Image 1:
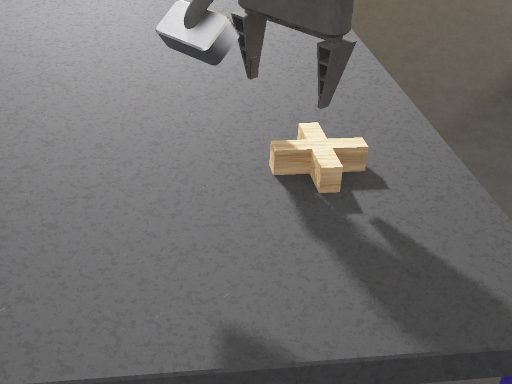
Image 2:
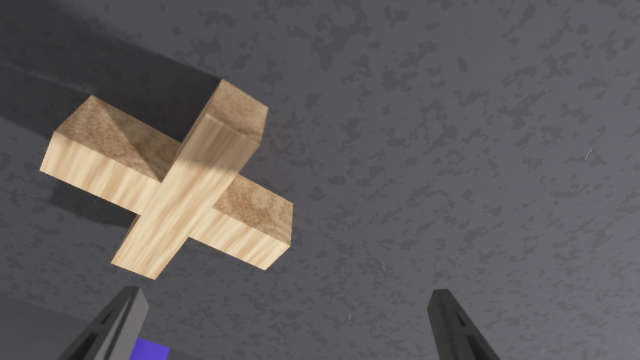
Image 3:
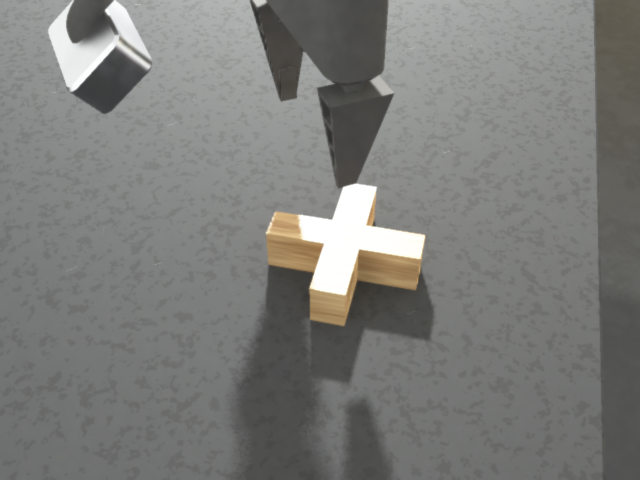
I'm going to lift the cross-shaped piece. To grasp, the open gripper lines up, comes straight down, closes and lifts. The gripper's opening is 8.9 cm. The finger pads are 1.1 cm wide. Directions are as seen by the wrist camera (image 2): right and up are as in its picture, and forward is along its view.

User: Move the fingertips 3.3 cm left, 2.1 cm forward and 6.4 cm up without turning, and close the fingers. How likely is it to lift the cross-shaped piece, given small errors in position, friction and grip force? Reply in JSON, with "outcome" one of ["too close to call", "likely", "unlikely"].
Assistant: {"outcome": "unlikely"}

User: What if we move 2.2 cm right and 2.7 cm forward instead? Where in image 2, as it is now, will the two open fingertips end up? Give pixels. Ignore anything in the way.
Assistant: (234, 274) and (464, 277)

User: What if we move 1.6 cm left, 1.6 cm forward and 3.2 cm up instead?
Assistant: (121, 192) and (372, 196)

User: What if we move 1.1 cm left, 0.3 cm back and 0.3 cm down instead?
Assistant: (103, 311) and (396, 313)

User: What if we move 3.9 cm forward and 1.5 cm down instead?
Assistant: (188, 305) and (402, 307)

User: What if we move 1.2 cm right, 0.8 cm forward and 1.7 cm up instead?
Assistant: (192, 239) and (459, 242)

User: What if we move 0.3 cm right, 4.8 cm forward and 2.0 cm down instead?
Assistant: (203, 308) and (405, 309)

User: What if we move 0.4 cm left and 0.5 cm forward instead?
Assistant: (140, 292) and (414, 294)

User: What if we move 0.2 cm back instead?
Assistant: (142, 298) and (431, 300)
